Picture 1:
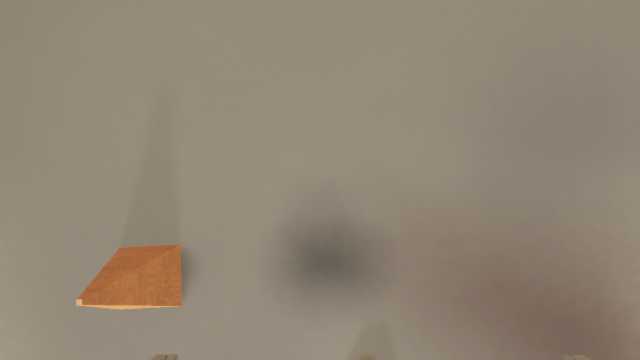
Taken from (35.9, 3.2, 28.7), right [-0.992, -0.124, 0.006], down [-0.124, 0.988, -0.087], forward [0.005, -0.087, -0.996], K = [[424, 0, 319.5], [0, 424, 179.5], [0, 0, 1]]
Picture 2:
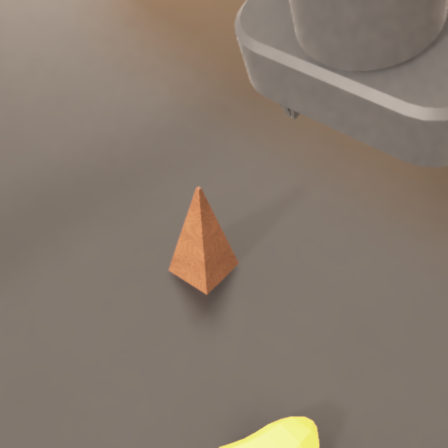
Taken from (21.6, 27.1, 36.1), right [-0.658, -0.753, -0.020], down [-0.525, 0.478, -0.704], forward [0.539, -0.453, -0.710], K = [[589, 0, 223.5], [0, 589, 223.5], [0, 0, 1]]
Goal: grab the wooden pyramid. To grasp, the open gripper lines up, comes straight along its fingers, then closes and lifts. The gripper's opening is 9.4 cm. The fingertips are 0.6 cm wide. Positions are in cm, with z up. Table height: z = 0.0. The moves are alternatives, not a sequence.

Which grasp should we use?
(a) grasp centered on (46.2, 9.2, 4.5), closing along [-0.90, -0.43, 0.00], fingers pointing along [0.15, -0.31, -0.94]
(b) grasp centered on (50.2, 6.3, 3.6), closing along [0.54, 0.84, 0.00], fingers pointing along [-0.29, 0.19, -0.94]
(a)

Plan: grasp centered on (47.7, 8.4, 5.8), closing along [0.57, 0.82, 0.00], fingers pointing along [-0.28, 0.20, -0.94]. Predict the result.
A finger catches its edge, and pushes it aside.

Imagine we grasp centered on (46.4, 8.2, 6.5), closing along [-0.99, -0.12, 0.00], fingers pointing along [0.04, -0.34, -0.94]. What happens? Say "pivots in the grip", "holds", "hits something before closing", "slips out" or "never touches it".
holds

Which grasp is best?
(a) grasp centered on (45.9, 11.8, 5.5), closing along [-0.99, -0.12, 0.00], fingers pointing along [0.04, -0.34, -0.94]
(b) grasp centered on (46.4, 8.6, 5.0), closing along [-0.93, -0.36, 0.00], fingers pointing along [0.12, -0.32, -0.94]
(b)

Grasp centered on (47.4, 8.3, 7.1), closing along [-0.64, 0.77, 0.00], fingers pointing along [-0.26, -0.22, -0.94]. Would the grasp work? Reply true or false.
false

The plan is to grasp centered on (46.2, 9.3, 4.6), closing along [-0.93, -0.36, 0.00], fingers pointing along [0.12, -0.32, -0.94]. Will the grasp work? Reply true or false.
true

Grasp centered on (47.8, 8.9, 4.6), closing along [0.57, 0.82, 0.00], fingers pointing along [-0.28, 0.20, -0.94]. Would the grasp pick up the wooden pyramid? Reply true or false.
false

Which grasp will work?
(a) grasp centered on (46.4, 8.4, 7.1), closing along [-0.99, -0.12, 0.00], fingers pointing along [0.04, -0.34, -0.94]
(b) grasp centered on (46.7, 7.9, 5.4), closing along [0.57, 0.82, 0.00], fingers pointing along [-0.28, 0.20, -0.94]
(a)
